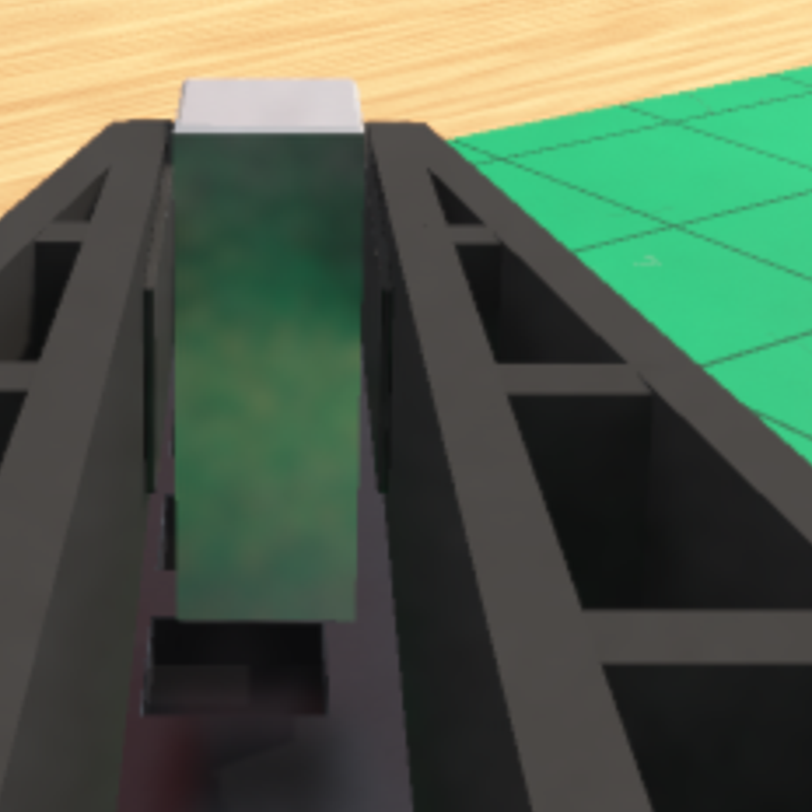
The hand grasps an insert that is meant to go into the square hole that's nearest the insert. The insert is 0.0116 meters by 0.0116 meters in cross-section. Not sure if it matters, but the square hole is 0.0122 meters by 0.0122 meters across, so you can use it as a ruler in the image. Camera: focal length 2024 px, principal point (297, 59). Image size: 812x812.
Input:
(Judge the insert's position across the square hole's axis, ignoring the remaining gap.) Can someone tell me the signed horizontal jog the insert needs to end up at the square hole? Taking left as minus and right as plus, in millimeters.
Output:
-2.0 mm

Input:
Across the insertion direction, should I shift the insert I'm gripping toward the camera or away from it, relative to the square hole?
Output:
I should shift it away from the camera.

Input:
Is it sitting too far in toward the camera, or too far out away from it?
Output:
Too far in toward the camera
